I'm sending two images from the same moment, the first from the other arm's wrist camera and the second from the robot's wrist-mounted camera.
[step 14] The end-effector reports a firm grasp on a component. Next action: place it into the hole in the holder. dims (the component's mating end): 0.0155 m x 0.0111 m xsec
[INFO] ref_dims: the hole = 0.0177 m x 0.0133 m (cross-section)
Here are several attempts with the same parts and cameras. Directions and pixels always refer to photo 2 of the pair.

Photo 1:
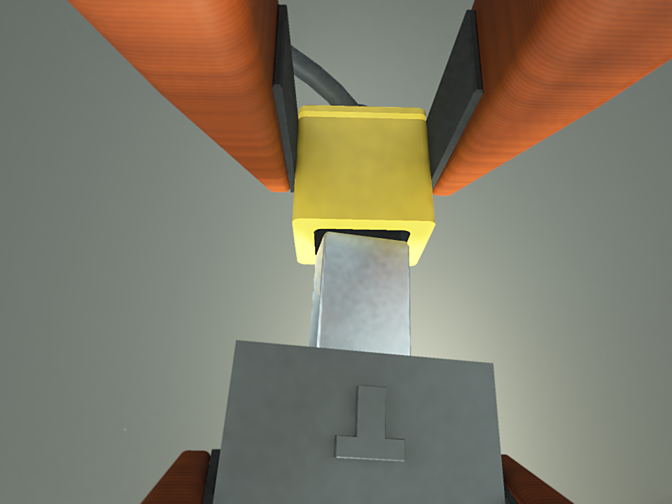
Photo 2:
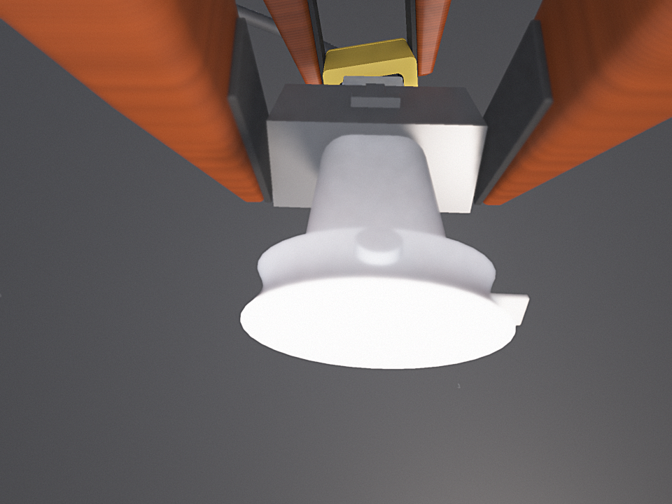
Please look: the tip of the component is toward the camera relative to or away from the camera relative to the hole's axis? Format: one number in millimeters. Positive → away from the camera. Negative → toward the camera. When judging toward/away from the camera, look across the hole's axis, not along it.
-2.1
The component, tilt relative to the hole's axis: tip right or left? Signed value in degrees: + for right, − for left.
2
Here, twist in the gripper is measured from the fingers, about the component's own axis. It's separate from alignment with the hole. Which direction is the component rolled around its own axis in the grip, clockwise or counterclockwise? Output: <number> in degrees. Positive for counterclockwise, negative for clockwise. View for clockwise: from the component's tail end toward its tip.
0
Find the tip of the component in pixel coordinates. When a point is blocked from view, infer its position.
(371, 96)

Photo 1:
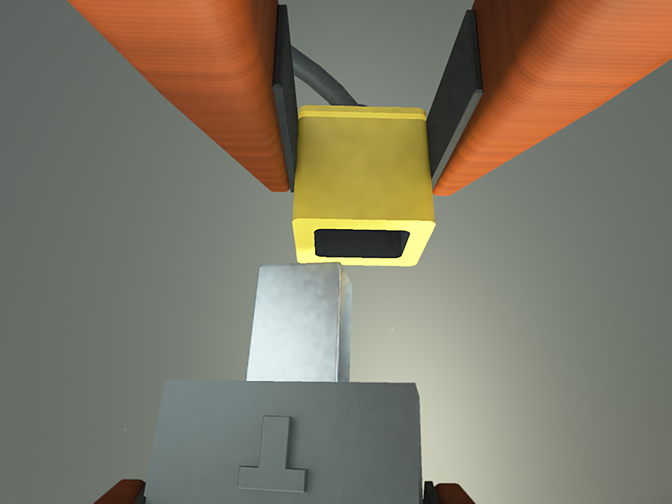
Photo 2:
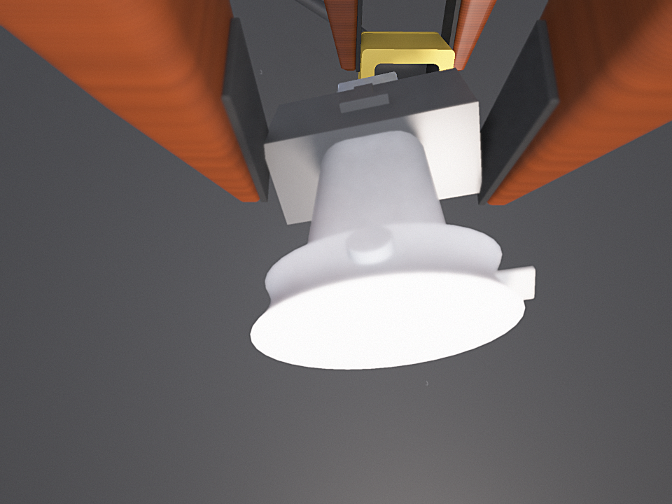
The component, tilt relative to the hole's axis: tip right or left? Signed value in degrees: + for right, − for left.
1
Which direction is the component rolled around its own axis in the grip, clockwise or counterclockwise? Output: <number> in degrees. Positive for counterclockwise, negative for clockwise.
13
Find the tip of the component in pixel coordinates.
(370, 97)

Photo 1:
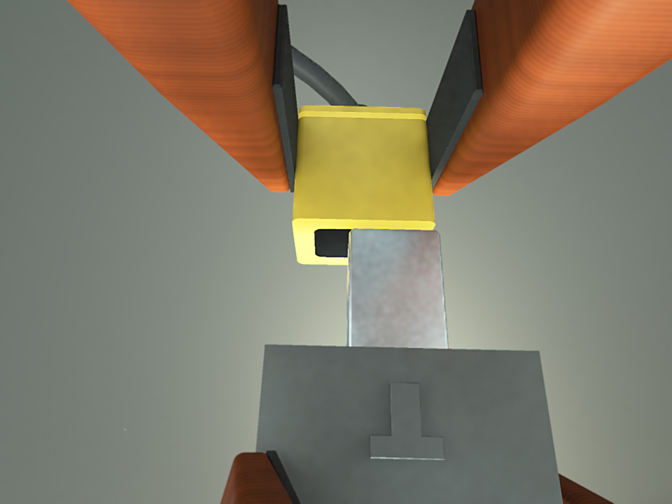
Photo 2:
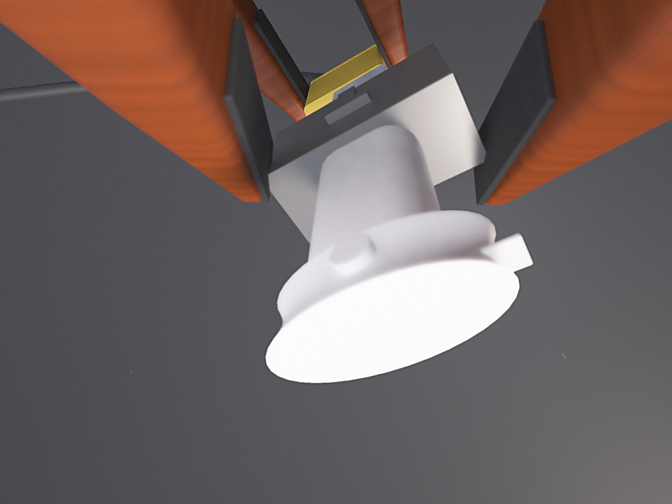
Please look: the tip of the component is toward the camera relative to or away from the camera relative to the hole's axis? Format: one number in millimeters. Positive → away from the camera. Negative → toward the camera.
-6.6
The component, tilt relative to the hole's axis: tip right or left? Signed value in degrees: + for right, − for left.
1
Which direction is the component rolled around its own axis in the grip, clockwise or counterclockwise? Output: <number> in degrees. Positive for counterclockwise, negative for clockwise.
31
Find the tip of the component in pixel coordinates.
(367, 95)

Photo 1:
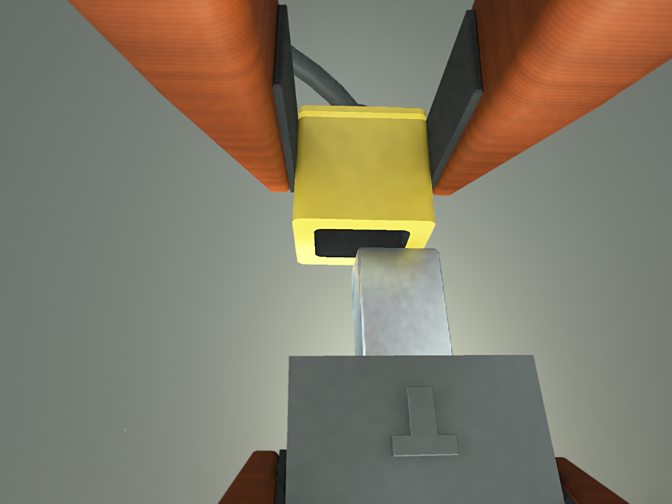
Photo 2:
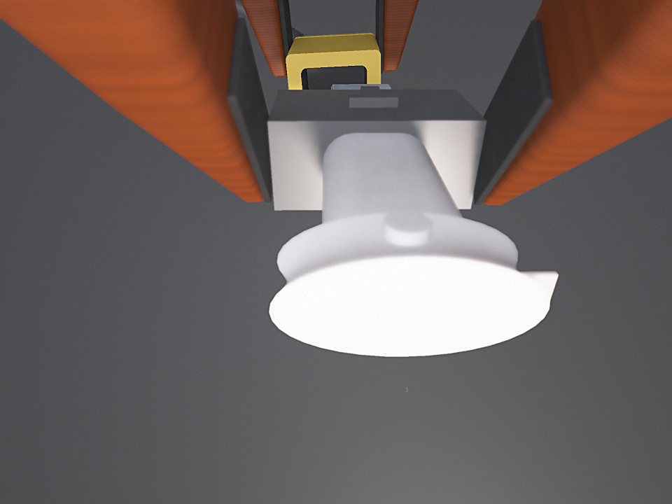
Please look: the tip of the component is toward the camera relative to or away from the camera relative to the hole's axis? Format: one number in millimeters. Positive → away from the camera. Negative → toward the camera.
3.2
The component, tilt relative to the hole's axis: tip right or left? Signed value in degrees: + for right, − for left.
-2
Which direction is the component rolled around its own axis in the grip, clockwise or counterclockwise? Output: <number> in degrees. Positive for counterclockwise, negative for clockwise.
0
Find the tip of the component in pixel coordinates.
(359, 104)

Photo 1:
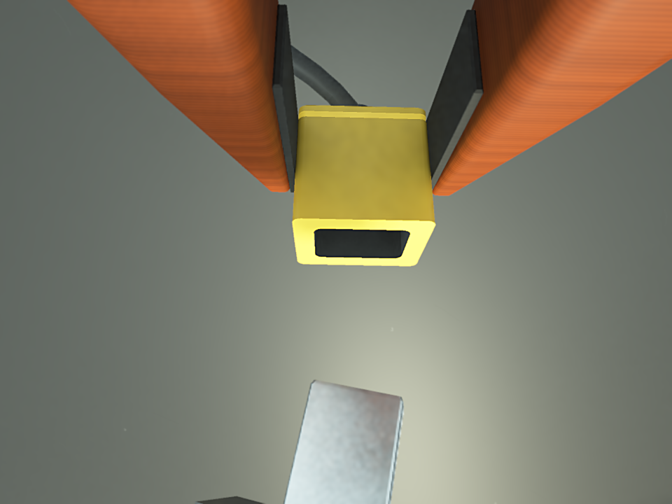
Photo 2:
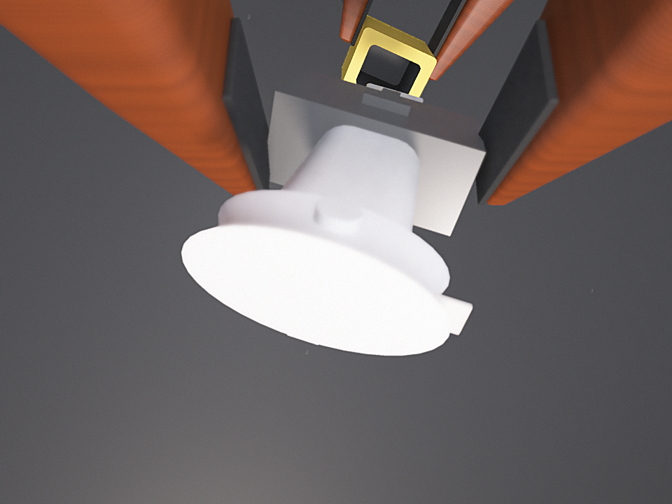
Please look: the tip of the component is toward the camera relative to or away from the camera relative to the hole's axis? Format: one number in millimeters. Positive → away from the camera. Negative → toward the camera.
1.9
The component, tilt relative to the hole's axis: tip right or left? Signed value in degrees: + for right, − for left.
8
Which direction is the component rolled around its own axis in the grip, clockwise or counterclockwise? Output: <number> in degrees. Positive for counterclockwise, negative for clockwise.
-13
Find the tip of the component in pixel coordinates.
(390, 110)

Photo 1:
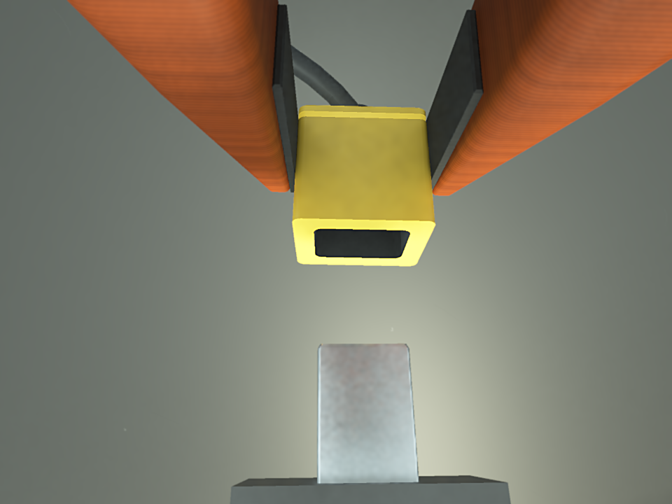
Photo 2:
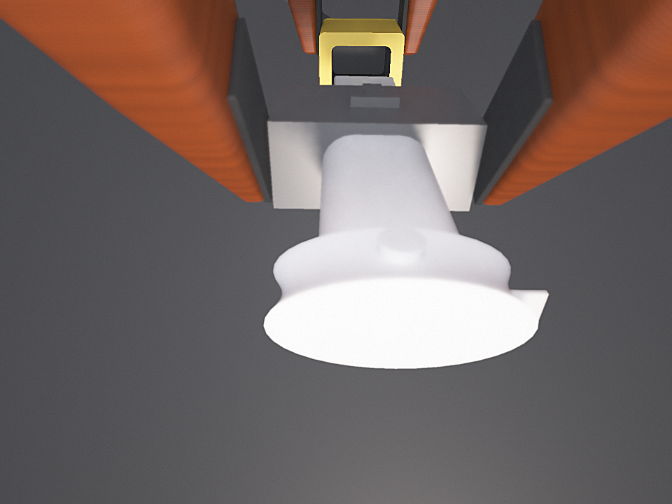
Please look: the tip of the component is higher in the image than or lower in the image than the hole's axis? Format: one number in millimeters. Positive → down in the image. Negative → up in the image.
2.2
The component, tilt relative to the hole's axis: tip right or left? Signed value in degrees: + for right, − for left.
-1
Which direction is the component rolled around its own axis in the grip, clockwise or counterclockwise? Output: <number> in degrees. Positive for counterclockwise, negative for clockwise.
-1
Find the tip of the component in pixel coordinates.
(362, 96)
